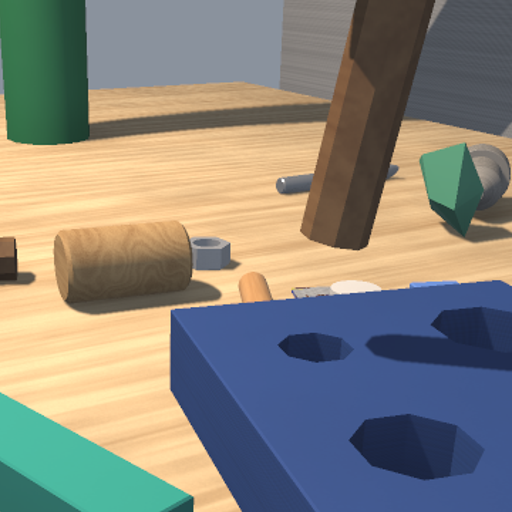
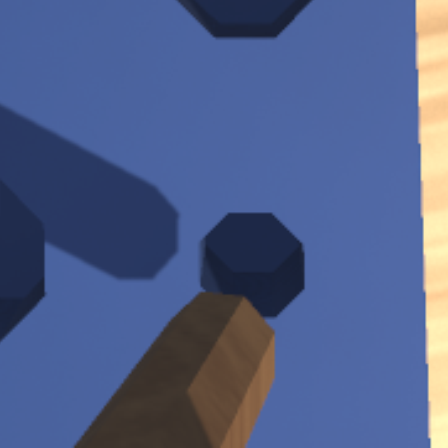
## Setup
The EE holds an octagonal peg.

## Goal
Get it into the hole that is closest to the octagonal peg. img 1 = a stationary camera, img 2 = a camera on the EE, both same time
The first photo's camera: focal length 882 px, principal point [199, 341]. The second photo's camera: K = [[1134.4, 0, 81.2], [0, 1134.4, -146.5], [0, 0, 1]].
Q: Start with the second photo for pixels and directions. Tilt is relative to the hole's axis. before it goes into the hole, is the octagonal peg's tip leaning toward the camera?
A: no
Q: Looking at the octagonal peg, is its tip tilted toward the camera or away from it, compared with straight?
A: away
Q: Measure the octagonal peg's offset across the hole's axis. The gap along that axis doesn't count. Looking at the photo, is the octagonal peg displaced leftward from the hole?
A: Yes
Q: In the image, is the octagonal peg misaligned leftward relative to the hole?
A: Yes
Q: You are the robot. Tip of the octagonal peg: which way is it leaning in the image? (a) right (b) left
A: a
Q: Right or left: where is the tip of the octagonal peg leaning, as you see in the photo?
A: right
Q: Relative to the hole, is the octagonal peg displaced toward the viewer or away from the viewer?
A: Away from the viewer
